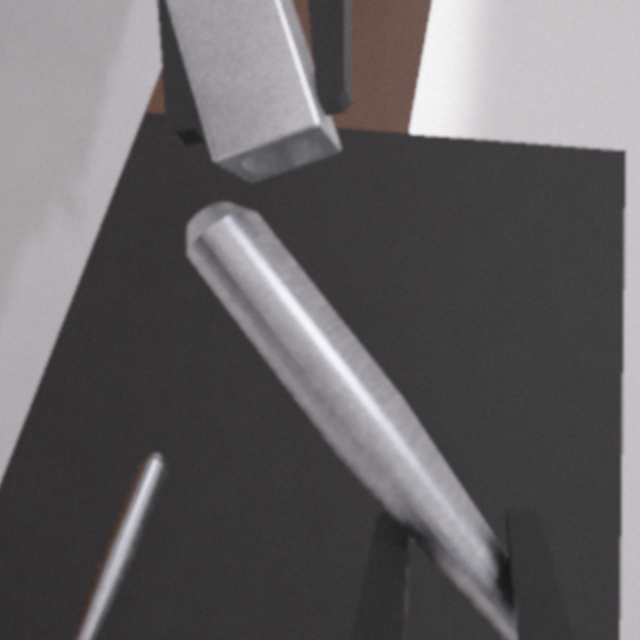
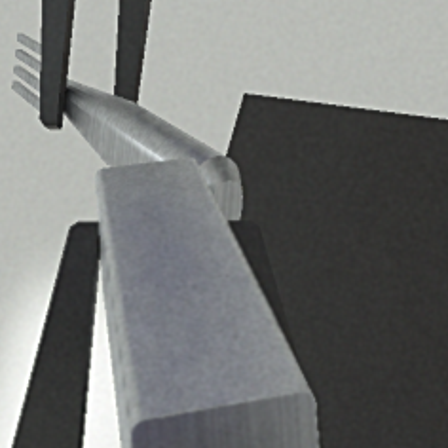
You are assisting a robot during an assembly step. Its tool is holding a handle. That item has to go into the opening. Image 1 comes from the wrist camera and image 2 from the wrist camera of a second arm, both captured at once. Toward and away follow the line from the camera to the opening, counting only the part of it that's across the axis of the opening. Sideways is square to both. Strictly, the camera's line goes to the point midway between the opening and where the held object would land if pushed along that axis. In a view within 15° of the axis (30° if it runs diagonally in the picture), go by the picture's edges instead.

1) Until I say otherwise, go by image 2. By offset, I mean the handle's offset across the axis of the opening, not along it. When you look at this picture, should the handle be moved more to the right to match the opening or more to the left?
left

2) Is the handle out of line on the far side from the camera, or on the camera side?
On the far side from the camera, 5.7 mm.

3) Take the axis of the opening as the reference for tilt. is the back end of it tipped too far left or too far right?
left

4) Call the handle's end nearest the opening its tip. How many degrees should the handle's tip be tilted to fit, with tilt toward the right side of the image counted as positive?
-19.6°

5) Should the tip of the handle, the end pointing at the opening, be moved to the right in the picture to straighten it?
No
